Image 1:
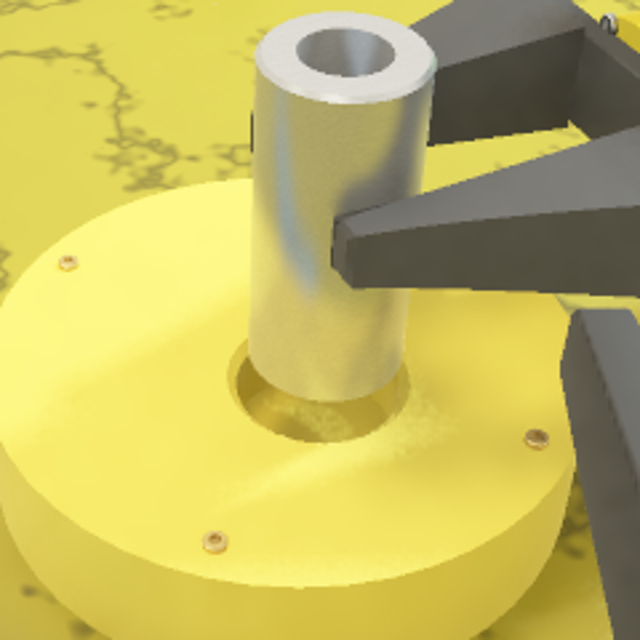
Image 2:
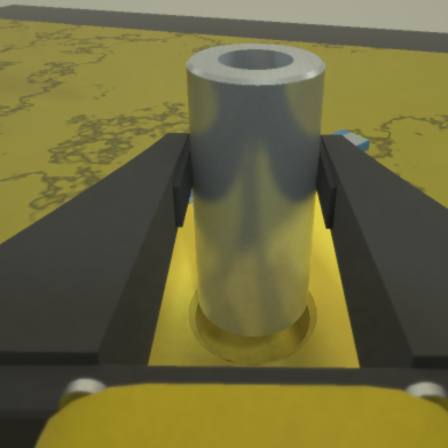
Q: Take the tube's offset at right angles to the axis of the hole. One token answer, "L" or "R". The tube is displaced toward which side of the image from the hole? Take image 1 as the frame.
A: R
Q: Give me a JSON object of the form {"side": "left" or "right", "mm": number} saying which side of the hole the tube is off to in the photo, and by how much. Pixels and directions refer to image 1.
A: {"side": "right", "mm": 1.0}
